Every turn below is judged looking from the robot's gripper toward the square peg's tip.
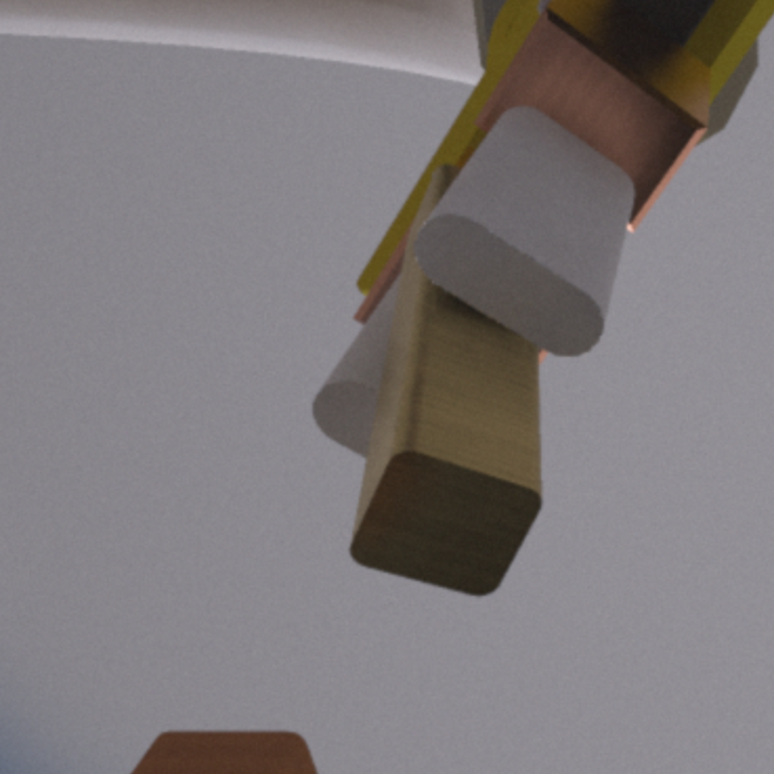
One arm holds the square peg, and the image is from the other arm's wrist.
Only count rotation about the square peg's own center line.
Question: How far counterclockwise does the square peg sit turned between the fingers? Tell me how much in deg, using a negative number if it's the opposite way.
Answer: -8
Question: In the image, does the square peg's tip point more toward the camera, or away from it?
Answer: toward
